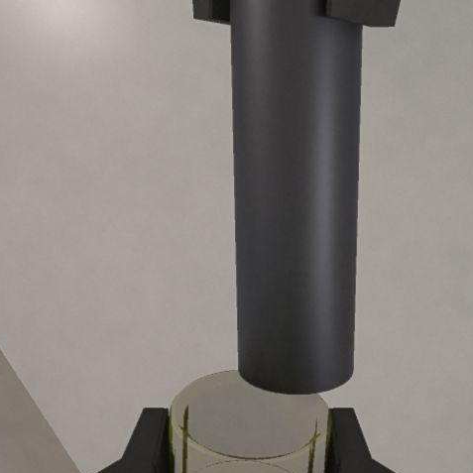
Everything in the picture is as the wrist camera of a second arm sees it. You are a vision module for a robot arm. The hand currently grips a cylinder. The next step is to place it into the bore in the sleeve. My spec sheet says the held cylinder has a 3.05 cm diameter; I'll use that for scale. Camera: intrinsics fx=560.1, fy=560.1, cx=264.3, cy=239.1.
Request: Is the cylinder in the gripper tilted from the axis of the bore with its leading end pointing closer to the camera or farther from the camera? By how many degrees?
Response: 2.9° closer

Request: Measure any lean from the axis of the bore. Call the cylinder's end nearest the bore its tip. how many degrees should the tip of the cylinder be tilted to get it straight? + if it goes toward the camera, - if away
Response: -2.9°

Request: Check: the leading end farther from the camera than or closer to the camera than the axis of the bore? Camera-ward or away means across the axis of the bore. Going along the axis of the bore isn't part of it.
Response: farther

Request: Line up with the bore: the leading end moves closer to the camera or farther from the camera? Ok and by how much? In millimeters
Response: 19.1 mm closer

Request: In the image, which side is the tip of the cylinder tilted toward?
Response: Right

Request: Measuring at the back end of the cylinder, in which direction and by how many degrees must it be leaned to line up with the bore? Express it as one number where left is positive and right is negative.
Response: -4.1°

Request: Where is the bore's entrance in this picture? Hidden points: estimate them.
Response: (251, 408)

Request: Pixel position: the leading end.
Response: (295, 366)

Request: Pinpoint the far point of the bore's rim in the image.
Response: (255, 375)

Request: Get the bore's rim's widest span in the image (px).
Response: 134

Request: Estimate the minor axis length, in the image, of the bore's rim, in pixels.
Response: 76

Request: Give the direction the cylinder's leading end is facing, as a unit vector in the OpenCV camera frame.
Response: [0.01, 0.98, 0.22]

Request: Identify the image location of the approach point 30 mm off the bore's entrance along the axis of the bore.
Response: (258, 288)

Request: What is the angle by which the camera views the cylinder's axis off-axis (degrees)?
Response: 64.6

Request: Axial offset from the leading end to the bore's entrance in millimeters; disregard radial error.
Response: 1.5 mm

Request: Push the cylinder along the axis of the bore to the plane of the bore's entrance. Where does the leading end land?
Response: (295, 371)

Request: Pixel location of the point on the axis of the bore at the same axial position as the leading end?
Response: (251, 403)

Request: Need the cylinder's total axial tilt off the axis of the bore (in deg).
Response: 5.1
